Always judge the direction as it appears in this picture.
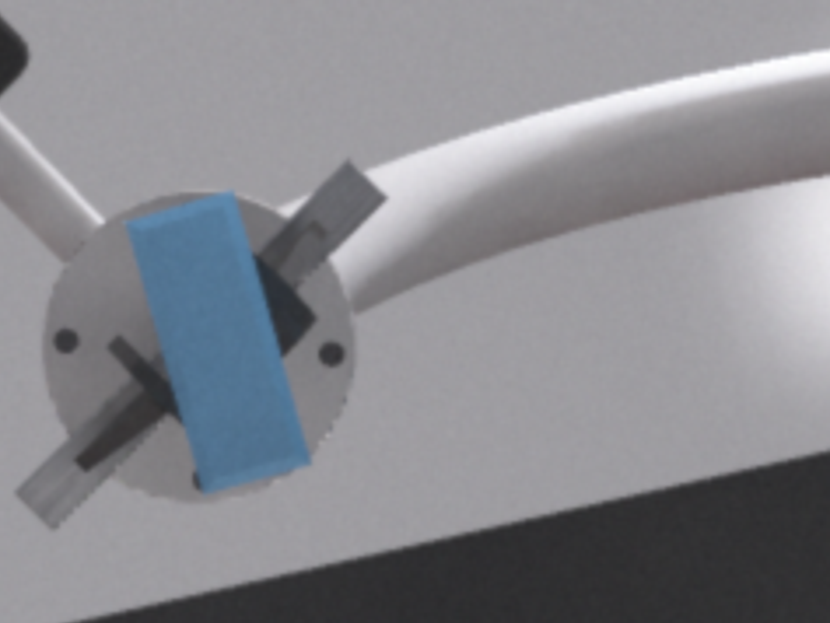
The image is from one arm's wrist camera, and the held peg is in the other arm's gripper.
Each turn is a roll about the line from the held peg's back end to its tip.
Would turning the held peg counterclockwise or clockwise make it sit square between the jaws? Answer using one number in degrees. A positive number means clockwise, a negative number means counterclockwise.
-29
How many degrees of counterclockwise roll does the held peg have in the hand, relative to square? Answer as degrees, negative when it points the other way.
-29
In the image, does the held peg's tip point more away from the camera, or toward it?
Toward
